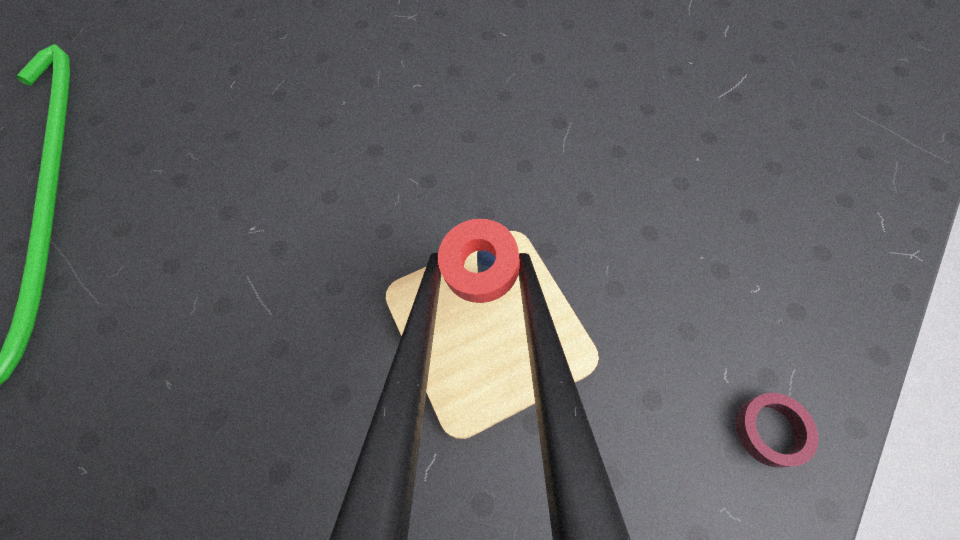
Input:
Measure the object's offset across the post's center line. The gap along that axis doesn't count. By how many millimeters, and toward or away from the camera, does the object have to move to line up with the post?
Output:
9.3 mm away from the camera.
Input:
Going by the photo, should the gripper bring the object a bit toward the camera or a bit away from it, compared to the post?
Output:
A bit away from the camera, 9.3 mm.
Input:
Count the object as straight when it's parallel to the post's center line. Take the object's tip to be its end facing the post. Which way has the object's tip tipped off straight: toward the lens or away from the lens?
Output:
Away from the lens, by 5°.
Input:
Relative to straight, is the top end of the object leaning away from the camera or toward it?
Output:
It leans 5 degrees toward the camera.
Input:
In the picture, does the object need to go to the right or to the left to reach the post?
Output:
It needs to go to the right.
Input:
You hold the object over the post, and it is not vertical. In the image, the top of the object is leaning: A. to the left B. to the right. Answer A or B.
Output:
A
